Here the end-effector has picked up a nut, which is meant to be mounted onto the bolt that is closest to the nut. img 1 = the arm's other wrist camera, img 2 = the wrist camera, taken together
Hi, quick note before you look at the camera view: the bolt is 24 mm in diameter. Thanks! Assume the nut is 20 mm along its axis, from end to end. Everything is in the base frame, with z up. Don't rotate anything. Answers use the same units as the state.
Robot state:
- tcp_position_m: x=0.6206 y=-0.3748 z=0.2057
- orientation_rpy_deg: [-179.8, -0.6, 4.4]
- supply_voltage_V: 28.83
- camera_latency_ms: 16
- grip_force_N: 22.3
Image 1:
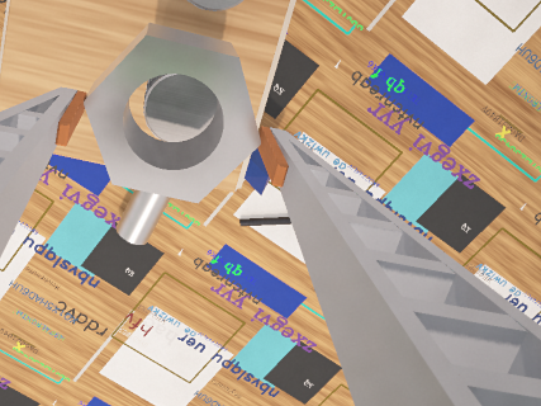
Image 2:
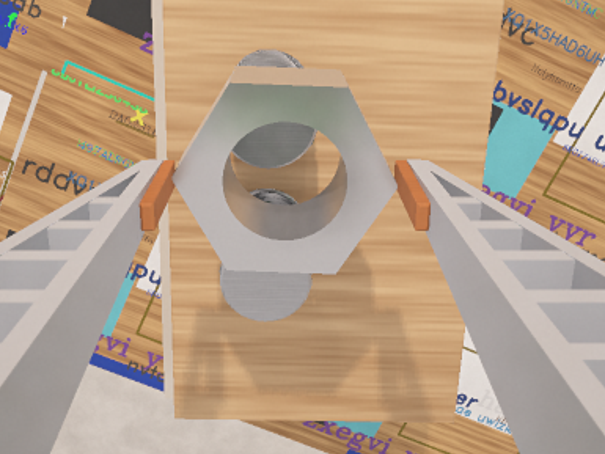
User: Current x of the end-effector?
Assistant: 0.6206

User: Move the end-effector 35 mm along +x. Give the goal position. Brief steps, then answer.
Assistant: Now at x=0.6206 y=-0.3748 z=0.2057
Move by x=0.0350 y=0.0000 z=0.0000
x: 0.6206 + 0.0350 = 0.6556
y: -0.3748 + 0.0000 = -0.3748
z: 0.2057 + 0.0000 = 0.2057
Answer: x=0.6556 y=-0.3748 z=0.2057
